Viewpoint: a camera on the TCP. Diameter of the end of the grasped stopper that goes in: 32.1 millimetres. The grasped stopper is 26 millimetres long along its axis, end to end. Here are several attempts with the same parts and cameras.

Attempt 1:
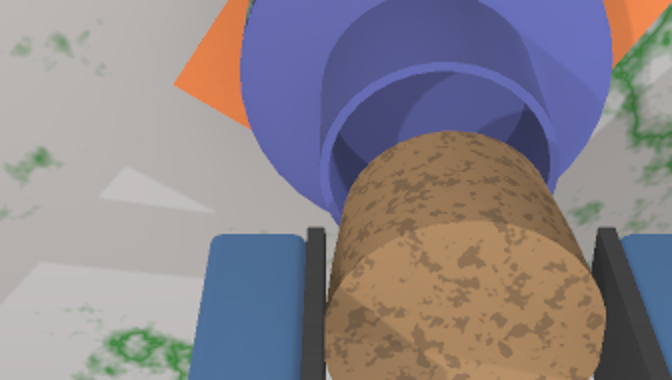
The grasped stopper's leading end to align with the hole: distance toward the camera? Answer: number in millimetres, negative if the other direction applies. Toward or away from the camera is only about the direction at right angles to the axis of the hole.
0.0
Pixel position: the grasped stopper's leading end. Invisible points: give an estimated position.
(446, 223)
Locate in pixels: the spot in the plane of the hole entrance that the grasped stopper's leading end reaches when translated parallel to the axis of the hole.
(439, 172)
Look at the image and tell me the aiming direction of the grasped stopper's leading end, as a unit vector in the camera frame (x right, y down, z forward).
[0.00, -0.56, 0.83]
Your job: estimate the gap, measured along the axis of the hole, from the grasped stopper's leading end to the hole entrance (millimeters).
14.2

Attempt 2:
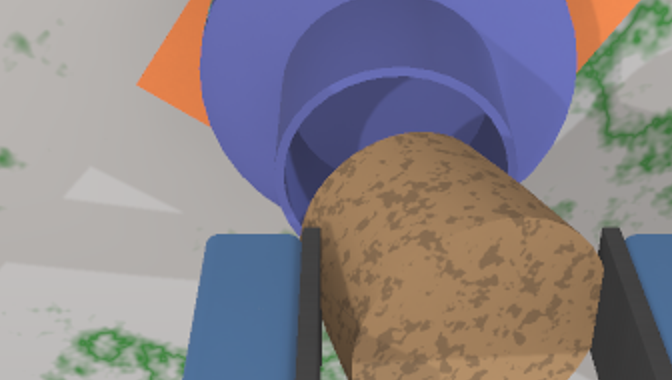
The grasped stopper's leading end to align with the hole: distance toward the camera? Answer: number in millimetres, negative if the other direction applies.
0.0
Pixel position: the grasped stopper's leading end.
(399, 225)
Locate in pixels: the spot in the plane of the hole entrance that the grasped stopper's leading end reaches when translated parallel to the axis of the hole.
(395, 177)
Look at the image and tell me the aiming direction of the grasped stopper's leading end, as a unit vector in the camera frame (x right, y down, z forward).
[-0.35, -0.54, 0.77]
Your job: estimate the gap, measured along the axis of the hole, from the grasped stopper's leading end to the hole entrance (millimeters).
12.8
